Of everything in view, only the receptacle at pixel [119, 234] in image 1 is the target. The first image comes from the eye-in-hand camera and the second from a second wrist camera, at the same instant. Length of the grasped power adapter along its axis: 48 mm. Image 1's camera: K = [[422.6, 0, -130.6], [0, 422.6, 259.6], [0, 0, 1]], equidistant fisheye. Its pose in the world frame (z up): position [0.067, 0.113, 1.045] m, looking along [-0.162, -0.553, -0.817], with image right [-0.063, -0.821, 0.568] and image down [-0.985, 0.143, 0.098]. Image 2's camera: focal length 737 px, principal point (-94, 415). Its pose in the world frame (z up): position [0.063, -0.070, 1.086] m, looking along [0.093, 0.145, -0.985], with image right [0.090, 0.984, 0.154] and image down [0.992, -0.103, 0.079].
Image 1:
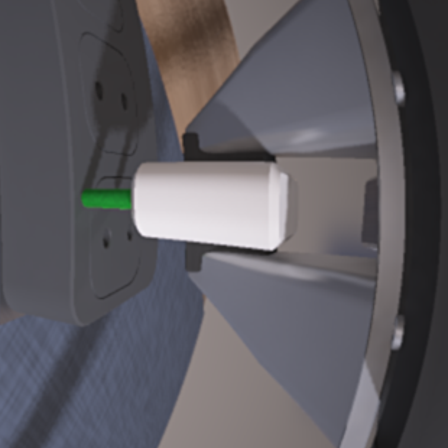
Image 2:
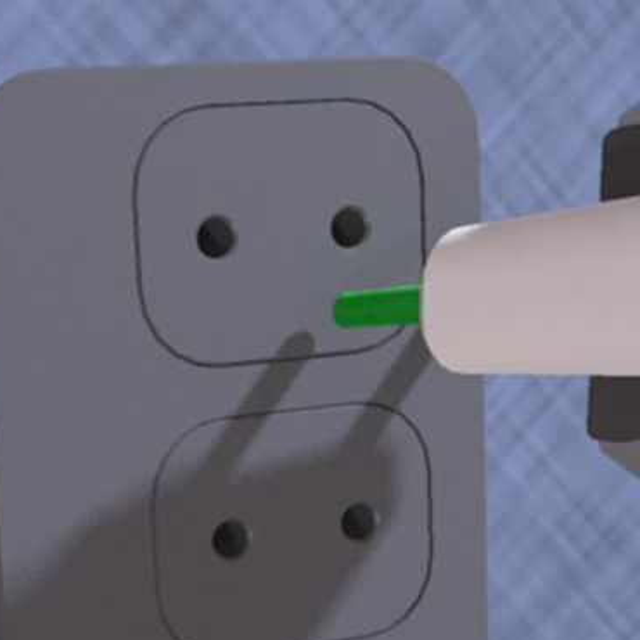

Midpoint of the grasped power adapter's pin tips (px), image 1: (105, 197)
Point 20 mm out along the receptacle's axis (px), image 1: (184, 240)
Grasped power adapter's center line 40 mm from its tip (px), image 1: (256, 204)
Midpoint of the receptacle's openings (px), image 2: (284, 233)
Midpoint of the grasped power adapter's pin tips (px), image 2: (398, 308)
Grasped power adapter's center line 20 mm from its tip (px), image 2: (574, 294)
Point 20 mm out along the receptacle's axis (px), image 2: (413, 201)
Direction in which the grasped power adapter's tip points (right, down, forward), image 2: [-0.29, -0.07, 0.96]
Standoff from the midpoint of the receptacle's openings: 1.7 mm
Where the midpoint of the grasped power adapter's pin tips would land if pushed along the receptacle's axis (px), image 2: (388, 308)
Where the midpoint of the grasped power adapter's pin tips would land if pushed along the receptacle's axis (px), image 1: (99, 197)

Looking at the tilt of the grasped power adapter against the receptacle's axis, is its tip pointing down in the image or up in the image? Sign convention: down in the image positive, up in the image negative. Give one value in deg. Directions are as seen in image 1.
0

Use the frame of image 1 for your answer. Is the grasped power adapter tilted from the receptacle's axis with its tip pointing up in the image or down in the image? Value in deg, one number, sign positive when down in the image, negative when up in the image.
0

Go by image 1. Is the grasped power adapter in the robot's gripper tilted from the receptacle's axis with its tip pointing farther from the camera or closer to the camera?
Farther

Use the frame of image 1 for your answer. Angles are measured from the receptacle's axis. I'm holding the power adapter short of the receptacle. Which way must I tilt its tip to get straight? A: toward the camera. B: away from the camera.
A

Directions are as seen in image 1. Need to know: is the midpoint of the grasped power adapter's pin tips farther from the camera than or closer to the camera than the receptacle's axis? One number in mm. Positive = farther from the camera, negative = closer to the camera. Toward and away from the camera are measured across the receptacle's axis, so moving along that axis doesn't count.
-15.6

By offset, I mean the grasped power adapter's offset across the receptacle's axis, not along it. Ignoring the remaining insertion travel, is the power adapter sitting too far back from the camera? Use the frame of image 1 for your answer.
No.

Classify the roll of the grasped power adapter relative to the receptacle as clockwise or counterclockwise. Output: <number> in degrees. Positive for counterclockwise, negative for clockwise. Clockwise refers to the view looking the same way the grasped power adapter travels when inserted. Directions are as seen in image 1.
-2

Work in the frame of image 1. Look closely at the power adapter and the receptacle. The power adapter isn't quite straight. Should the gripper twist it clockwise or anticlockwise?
anticlockwise

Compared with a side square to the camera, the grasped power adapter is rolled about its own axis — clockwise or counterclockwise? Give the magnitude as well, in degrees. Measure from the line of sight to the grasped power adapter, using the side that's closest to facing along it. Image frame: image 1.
0°

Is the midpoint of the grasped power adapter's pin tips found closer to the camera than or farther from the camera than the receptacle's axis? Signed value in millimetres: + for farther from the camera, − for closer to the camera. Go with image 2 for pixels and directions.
14.1

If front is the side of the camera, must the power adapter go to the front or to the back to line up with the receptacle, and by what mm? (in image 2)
To the front, 14.1 mm.
